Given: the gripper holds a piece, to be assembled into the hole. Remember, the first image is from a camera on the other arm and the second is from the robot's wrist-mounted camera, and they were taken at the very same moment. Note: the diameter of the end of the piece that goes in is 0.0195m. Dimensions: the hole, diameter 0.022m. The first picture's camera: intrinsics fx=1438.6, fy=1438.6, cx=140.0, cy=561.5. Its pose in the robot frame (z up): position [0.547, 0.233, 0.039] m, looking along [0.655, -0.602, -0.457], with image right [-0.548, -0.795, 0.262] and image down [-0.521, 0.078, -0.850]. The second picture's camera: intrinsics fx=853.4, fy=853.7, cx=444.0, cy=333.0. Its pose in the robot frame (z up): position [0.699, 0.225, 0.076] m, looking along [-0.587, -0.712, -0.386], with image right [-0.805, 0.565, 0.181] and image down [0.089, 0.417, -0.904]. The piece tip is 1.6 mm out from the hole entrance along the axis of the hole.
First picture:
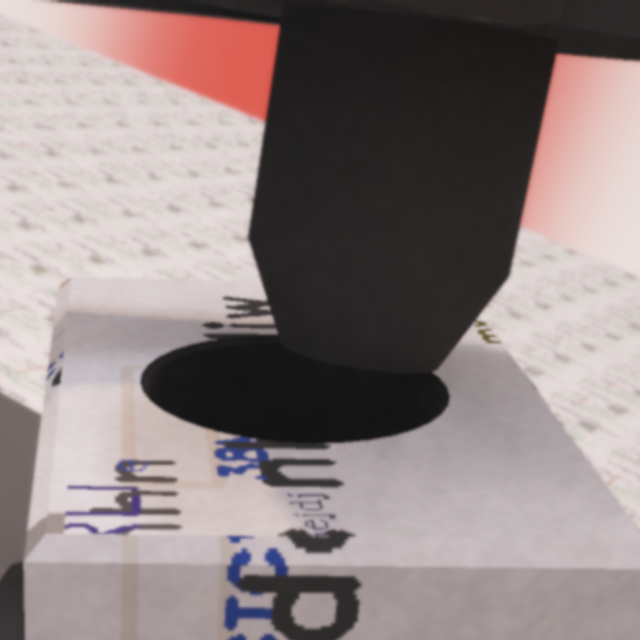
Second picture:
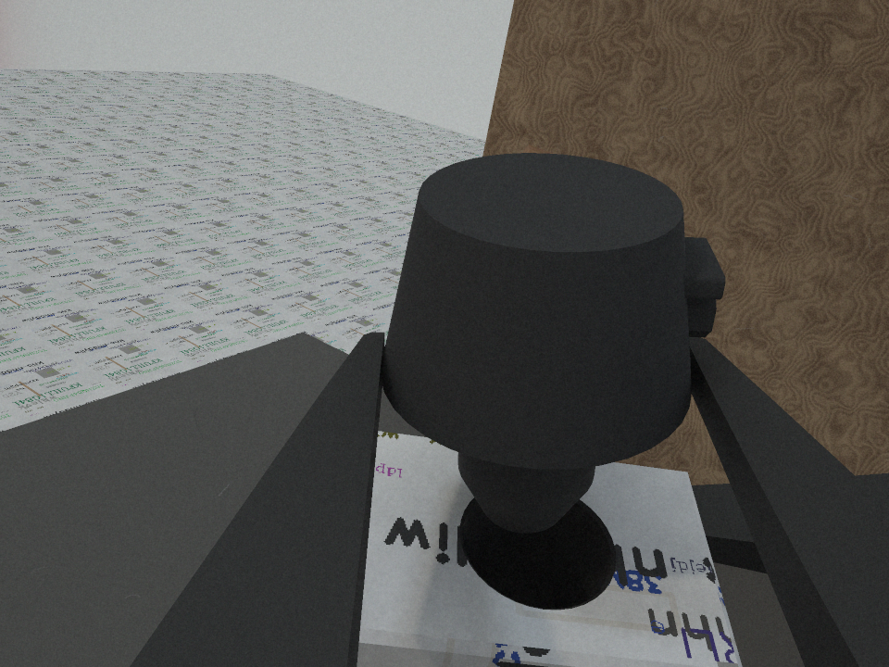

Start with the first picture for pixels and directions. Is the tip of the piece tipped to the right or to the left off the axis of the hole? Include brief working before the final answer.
Tip at [359, 354]
20 mm back along its center line: [409, 79]
If it were straight, that would be at [385, 80]
The difference has a component of 25.3 px to the right
At about 14.34 px/mm, that's 25.3 / 14.34 = 1.8 mm
Its back end leans asin(1.8 / 20) = 5° that way, so its tip points to the left
Answer: Left
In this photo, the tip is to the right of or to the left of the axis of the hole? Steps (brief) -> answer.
Tip at [359, 354], hole at [293, 384]
Gap along the axis ≈ 1.6 mm
Pushed straight in, it lands at [357, 374]
Its miss has a component of 62.6 px to the right
Scale that way ≈ 13.31 px/mm
Offset = 62.6 / 13.31 = 4.7 mm
Answer: Right
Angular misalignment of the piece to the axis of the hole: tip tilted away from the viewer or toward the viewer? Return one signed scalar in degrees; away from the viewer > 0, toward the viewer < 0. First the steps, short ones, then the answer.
If it were straight, the piece would be seen about 71° from end-on
It's seen about 81° from end-on
Its back end leans 81 - 71 = 10° away from the viewer, so its tip points toward the viewer
Answer: -10
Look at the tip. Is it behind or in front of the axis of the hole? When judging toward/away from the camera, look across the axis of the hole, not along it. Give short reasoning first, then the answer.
The first picture: tip at [359, 354], hole at [293, 384]
The second picture: tip at [522, 504], hole at [538, 540]
Let g be the gap along the axis, d the offset away from the first picture's camera, and s the offset to the right in the first picture
s ≈ 4.7 mm
In the first picture it looks 2.5 mm out along the axis: 0.94 g + 0.34 d - 0.01 s = 2.5
In the second picture it looks -3.9 mm across the axis (right is positive): -0.99 d - 0.17 s = -3.9
Solving: g = 1.6 mm, d = 3.1 mm
Answer: Behind
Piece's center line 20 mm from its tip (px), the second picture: [532, 392]
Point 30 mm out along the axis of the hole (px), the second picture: [593, 385]
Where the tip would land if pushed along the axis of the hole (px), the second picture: [520, 511]
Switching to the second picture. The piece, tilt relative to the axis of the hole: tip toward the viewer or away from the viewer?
Toward
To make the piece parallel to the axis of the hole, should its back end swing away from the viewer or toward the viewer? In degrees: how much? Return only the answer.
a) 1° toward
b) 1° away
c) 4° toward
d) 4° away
c
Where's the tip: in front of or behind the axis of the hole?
Behind
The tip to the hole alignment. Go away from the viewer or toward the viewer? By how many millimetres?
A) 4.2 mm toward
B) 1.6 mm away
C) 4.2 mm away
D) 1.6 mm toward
A
